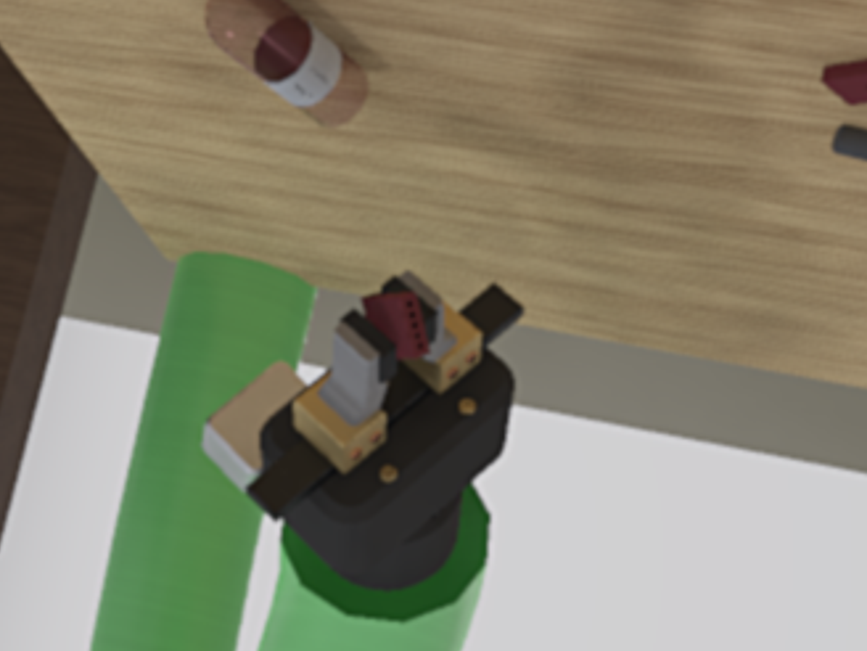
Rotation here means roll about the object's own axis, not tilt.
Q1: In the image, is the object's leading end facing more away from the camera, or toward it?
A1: Toward
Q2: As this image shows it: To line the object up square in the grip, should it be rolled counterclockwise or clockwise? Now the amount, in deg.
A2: Counterclockwise, 20 degrees
